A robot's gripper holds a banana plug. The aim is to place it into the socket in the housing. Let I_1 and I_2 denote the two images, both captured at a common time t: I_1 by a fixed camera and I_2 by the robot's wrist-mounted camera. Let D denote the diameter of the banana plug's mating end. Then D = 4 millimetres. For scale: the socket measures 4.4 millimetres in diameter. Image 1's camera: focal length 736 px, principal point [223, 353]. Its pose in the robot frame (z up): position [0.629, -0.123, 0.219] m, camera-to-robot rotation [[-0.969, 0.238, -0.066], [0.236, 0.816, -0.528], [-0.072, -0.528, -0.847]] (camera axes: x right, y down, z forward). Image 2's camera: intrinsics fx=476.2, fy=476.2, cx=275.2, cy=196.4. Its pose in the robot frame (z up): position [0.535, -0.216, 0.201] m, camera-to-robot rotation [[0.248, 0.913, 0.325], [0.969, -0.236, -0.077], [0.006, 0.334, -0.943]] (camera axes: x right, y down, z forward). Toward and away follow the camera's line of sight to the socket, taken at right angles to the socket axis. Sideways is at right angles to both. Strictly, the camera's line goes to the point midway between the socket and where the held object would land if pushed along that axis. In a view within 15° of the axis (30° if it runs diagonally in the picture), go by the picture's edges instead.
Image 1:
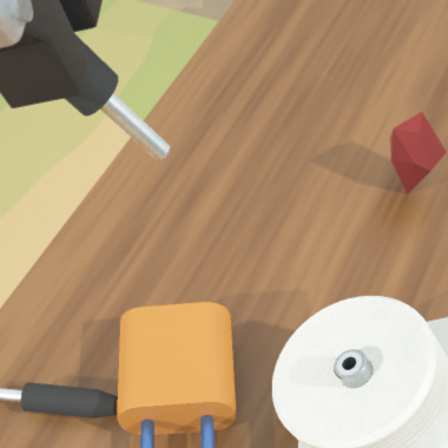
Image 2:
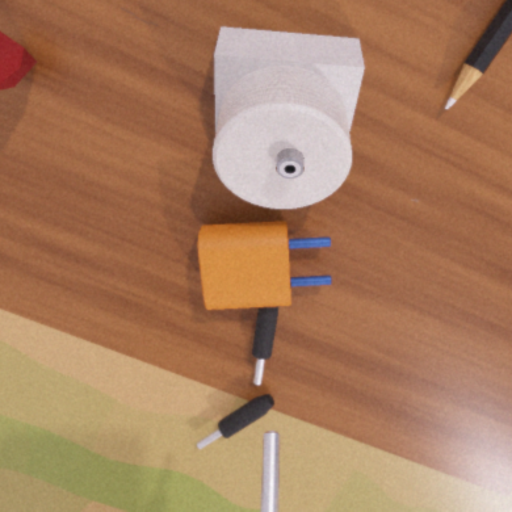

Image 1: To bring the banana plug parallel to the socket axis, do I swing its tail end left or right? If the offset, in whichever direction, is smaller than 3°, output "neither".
Right

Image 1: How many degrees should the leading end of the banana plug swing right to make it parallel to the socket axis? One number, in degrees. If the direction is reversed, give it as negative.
-7

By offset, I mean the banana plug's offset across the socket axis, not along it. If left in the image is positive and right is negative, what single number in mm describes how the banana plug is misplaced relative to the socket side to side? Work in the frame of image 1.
+3.2 mm

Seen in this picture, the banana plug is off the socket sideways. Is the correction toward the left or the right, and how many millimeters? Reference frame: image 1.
Toward the right, 3.2 mm

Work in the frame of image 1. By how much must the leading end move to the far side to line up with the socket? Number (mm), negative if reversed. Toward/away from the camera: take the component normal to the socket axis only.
-5.5

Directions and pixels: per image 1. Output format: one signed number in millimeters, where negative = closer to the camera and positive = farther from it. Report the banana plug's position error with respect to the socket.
5.5
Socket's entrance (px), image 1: [349, 363]
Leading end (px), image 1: [164, 154]
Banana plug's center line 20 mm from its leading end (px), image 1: [92, 87]
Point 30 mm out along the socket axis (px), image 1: [304, 305]
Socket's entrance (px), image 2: [290, 169]
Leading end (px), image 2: [271, 431]
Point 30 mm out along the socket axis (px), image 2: [289, 234]
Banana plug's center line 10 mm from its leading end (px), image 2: [270, 481]
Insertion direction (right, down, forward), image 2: [0.03, -0.71, 0.70]
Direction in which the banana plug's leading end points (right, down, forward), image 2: [0.02, -0.81, 0.59]
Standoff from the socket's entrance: 85.3 mm
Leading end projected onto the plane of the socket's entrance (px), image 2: [280, 180]
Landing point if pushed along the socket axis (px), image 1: [330, 358]
